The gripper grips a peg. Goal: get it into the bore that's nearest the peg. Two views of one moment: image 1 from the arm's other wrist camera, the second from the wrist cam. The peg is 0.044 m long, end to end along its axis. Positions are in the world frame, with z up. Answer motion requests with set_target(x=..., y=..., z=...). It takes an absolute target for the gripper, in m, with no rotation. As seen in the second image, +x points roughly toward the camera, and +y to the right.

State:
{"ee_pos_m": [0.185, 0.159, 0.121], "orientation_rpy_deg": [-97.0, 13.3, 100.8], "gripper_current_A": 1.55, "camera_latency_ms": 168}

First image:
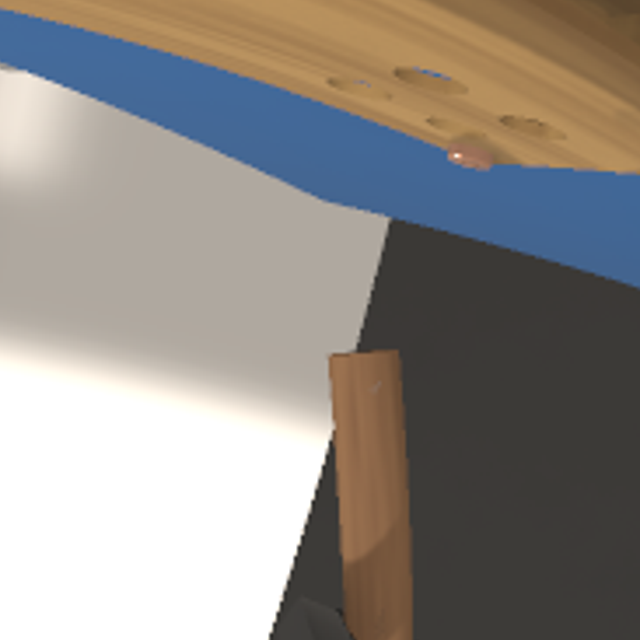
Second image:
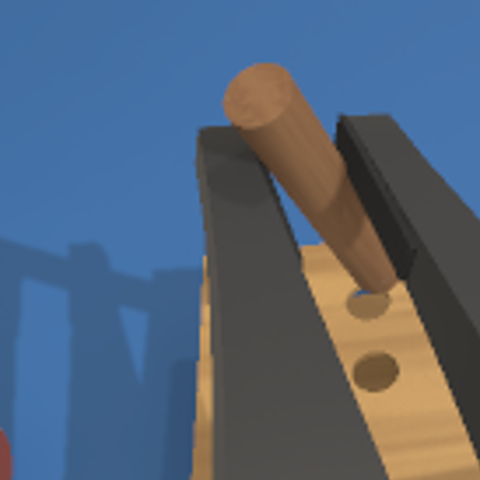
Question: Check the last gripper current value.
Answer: 1.55 A

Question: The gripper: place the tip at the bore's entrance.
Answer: set_target(x=0.185, y=0.159, z=0.095)

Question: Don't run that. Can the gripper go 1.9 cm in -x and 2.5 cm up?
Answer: set_target(x=0.166, y=0.159, z=0.146)
